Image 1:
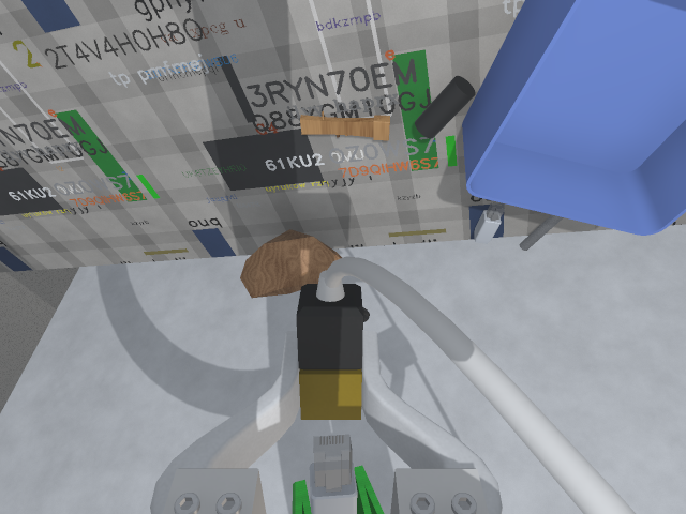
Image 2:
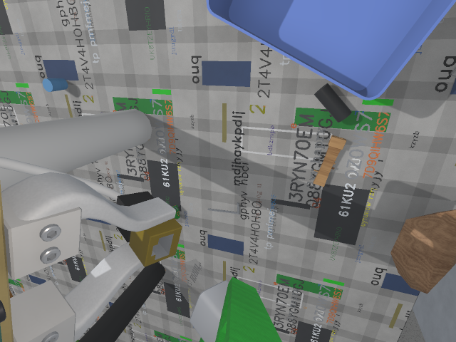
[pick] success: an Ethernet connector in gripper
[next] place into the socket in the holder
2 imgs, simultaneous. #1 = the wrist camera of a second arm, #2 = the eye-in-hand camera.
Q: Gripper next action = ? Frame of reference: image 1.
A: Twist the Ethernet connector 5° counterclockwise, as seen from its rear end. Then guide it straight in.
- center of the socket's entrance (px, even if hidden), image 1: (331, 400)
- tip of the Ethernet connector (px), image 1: (332, 442)
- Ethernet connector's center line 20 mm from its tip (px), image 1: (332, 488)
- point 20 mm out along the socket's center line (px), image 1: (332, 451)
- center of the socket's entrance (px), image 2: (164, 246)
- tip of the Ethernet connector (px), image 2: (185, 271)
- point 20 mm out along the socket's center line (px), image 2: (189, 278)
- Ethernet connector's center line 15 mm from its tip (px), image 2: (208, 299)
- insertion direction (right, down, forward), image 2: [-0.67, -0.44, 0.59]
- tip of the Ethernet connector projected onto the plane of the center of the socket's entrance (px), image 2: (164, 246)
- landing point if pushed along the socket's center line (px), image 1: (331, 400)
